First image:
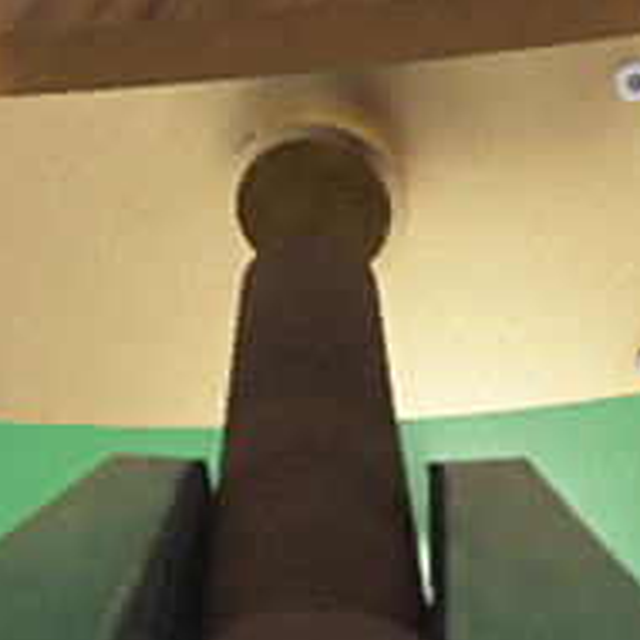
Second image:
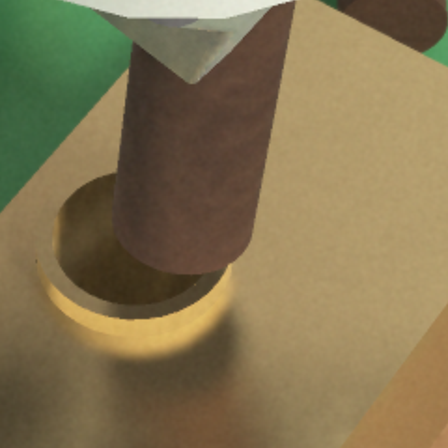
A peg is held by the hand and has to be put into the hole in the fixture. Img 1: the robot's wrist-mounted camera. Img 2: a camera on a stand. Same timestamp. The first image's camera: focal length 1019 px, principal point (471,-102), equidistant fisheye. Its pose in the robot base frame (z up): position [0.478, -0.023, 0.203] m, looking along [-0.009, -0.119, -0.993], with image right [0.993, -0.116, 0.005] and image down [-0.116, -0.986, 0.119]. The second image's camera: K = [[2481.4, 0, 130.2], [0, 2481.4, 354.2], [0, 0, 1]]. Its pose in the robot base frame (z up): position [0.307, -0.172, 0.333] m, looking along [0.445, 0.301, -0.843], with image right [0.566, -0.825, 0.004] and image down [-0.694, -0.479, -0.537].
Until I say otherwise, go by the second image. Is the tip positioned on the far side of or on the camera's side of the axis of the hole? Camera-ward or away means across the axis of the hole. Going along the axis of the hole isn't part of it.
camera's side
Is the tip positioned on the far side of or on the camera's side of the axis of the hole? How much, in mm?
camera's side, 4 mm
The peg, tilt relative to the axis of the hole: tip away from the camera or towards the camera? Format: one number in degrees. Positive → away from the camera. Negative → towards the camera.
-6.9
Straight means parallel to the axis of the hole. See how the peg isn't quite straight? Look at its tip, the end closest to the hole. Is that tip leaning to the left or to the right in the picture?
Left
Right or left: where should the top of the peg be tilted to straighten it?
left
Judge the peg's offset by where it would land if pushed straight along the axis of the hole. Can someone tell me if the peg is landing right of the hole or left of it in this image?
It's landing right of it.
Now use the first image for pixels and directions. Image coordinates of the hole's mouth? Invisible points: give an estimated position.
(312,212)
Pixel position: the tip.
(309,295)
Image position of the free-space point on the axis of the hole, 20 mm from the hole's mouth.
(287,286)
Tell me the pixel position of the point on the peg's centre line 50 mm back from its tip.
(315,583)
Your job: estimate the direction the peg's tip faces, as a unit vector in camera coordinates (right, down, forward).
[-0.15, -0.10, 0.98]
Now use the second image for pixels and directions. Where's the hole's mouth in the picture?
(134,236)
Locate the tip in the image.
(182,221)
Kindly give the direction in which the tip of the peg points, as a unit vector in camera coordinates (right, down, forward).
[-0.09, 0.63, 0.77]
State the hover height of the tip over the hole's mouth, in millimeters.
9 mm
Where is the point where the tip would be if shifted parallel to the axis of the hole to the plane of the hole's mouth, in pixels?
(180,265)
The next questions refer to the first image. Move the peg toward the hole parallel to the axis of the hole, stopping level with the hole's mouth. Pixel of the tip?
(319,261)
